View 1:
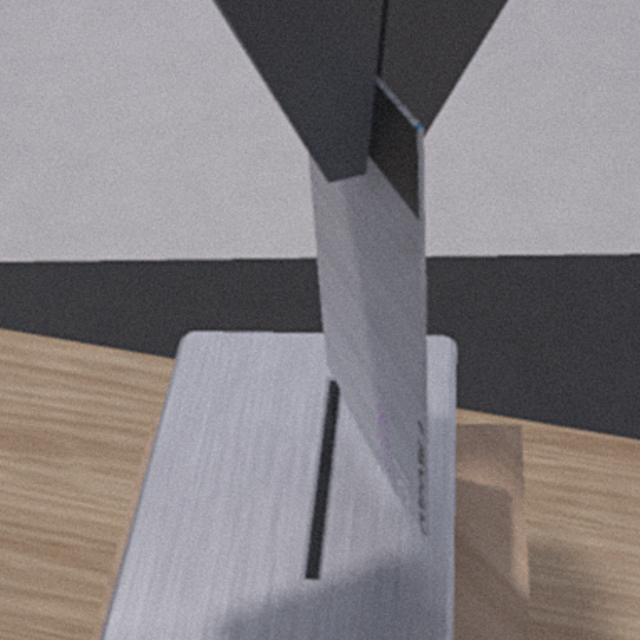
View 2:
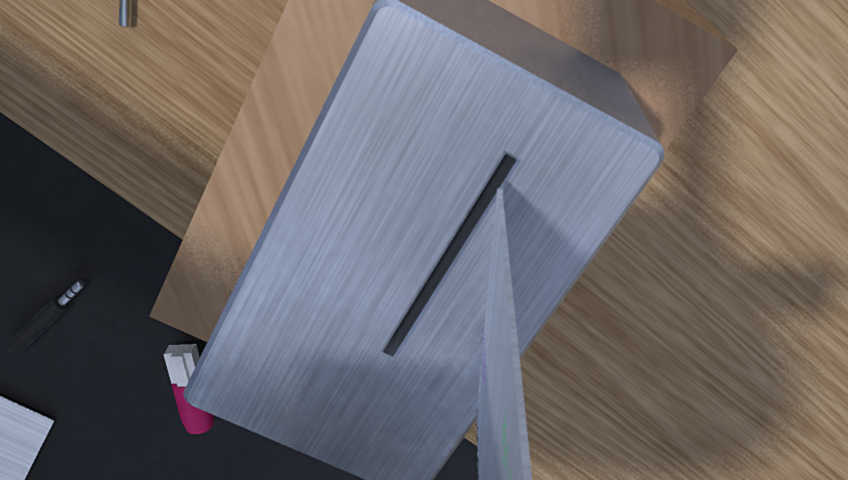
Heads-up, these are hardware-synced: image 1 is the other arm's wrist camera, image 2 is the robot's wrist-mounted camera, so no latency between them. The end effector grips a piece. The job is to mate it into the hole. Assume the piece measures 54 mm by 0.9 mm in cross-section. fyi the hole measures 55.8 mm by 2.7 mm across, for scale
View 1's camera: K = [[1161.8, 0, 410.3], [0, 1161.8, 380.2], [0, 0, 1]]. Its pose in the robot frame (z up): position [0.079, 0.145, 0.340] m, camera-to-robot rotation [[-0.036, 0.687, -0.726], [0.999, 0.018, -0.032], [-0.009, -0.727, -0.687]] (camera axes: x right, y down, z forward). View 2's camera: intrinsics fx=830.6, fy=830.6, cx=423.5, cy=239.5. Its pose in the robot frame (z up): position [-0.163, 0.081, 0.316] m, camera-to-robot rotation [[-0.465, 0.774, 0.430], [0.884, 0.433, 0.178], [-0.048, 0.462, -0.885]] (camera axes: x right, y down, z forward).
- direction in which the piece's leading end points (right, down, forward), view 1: [0.02, 0.75, 0.67]
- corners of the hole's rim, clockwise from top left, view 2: (505, 154), (517, 160), (392, 358), (382, 353)
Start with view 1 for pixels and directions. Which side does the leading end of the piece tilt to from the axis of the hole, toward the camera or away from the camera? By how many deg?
toward, 2 deg
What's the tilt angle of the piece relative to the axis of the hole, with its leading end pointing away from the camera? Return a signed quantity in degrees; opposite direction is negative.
-2
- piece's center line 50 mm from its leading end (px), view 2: (496, 472)
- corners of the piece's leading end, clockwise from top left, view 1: (328, 369), (332, 367), (426, 530), (422, 532)
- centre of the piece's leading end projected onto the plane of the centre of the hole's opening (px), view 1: (375, 472)
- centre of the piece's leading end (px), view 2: (488, 307)
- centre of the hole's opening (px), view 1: (324, 469)
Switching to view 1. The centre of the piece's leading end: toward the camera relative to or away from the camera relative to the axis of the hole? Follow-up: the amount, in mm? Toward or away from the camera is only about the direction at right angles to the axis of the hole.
toward, 1.9 mm
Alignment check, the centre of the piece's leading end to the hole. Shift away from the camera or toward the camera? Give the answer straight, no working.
away
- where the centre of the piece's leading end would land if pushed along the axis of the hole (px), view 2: (487, 286)
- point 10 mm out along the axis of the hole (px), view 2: (444, 287)
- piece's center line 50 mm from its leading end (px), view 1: (362, 241)
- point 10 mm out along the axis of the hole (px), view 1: (321, 436)
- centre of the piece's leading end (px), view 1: (374, 443)
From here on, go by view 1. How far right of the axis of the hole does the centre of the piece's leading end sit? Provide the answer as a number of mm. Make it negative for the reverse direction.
+10.6
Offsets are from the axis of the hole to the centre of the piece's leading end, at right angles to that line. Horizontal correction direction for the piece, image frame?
left
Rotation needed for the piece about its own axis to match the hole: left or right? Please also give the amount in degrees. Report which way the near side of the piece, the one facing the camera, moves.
left, 25 deg
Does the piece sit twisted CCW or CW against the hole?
It sits twisted 25° CCW.
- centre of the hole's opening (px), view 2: (445, 263)
